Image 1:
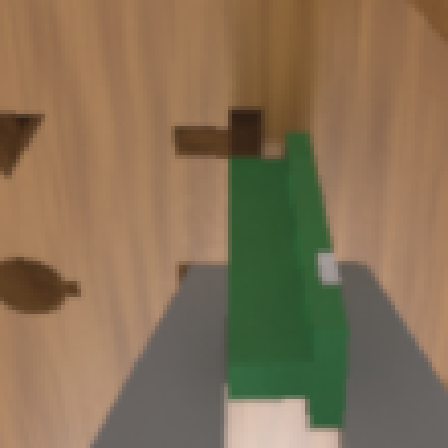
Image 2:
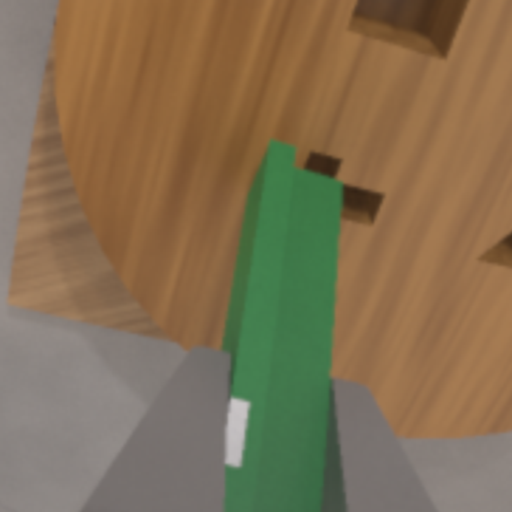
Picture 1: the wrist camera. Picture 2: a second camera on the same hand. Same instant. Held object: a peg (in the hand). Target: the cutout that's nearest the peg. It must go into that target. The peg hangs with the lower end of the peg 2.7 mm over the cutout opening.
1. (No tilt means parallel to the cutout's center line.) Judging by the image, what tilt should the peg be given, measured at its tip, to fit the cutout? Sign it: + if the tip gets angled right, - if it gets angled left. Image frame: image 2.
-12°
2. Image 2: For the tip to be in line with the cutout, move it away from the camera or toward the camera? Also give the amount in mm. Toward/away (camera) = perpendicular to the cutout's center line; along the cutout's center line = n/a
away, 6.4 mm
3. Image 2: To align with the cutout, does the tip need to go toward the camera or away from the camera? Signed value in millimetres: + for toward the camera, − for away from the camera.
-6.4
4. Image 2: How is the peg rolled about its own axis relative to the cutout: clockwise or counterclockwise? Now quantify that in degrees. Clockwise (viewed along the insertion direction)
clockwise, 1 degree
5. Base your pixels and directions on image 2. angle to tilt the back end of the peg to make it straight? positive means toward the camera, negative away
+15°
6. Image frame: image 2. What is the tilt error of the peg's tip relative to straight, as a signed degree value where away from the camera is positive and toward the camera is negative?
-15°
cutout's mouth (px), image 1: [218, 142]
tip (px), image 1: [268, 170]
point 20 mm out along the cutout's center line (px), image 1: [209, 233]
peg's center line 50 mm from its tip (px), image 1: [283, 336]
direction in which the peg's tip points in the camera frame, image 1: [-0.01, -0.23, 0.97]
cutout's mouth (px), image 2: [338, 200]
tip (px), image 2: [298, 180]
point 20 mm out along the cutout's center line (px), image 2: [356, 274]
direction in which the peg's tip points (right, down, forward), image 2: [0.10, -0.71, 0.70]
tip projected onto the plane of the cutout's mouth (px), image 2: [296, 171]
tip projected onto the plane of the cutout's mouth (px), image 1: [269, 159]
